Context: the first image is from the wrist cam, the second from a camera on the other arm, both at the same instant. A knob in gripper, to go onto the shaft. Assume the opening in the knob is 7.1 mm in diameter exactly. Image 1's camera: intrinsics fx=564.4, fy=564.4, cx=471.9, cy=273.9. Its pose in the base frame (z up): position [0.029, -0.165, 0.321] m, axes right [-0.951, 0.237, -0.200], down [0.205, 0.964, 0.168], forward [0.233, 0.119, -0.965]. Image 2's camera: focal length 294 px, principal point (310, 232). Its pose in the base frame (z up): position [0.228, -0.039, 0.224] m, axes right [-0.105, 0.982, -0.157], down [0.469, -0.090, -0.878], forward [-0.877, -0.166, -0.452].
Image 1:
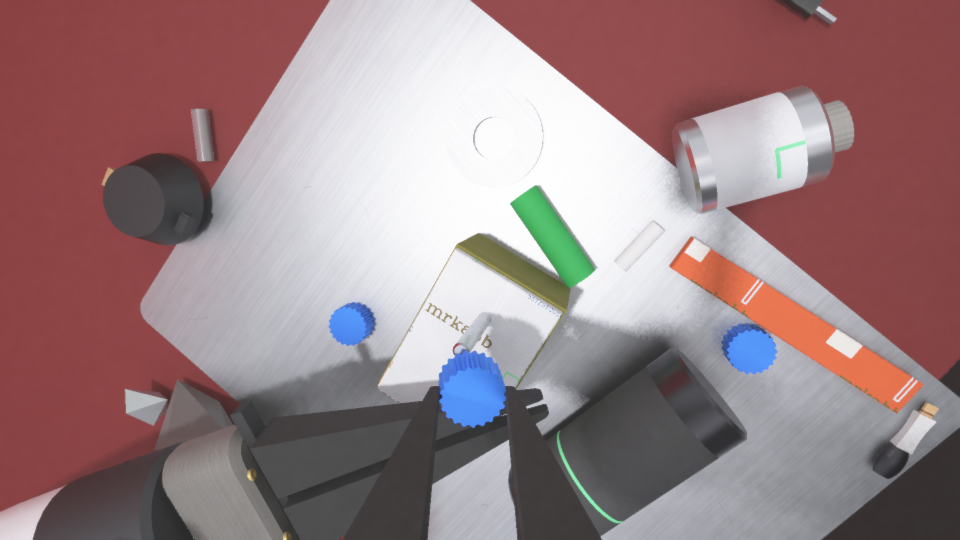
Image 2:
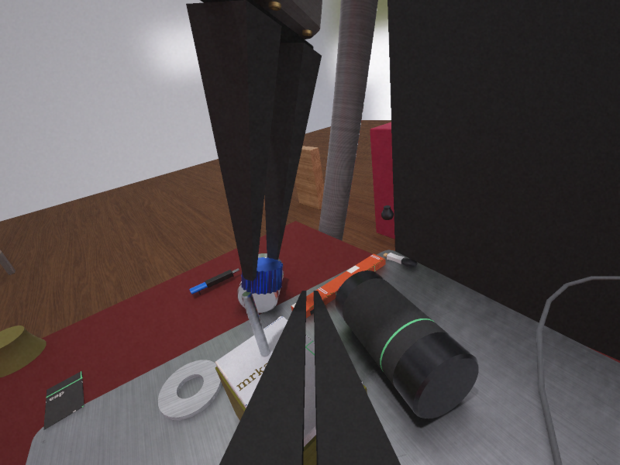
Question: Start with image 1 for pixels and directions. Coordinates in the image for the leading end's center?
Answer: (469, 379)
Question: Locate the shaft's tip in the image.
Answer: (460, 351)
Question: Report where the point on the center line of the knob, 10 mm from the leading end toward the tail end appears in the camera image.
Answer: (472, 392)
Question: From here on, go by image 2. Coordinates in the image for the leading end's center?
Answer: (261, 285)
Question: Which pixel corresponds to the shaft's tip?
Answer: (246, 293)
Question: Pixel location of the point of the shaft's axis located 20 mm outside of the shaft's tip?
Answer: (237, 267)
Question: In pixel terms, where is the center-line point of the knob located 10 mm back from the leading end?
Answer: (262, 270)
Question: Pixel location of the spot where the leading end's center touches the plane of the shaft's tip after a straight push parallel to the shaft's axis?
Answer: (263, 290)
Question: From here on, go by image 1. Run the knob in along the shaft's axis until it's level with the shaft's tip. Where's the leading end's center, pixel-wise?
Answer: (472, 375)
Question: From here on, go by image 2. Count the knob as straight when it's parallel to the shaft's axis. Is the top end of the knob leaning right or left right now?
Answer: Right
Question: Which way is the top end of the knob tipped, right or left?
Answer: It's tipped right.
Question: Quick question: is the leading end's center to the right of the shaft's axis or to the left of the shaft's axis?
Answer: Right
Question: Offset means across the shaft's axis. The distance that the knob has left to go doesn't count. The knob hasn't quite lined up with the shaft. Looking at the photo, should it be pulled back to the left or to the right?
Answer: It should be pulled back to the left.
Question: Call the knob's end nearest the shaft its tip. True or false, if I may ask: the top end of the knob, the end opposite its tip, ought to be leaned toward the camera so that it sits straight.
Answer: True
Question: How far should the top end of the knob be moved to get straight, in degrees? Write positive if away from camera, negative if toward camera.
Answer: -8°
